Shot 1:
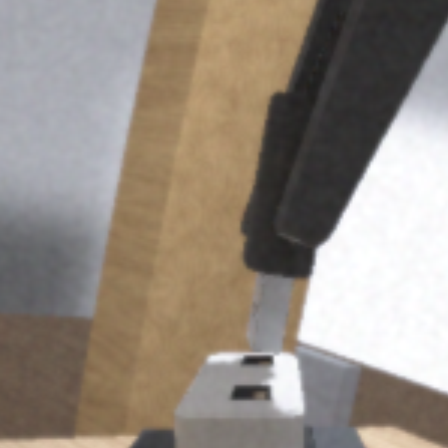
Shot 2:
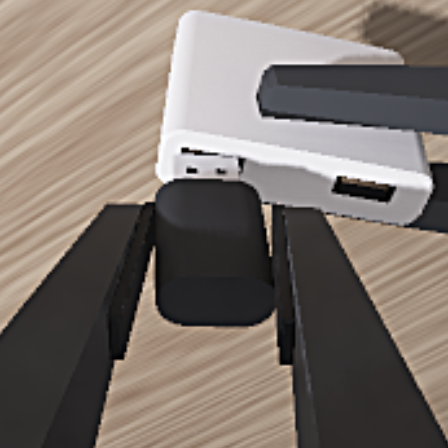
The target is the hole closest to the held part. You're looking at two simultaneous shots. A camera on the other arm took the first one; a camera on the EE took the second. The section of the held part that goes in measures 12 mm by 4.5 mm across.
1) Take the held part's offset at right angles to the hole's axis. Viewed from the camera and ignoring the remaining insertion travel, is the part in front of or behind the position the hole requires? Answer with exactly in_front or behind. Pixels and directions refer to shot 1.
behind
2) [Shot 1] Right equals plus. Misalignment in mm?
1 mm
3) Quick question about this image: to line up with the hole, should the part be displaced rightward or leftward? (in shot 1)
It should be displaced leftward.
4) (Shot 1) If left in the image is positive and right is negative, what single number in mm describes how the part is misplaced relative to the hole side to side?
-1 mm
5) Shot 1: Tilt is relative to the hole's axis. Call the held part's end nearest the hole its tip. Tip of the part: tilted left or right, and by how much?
Left by 10°
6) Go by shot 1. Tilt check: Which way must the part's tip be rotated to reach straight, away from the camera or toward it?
The tip must be rotated 4° toward the camera.
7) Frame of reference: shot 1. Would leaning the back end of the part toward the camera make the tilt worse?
Yes
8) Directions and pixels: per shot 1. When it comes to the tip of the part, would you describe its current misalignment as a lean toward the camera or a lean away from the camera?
Away
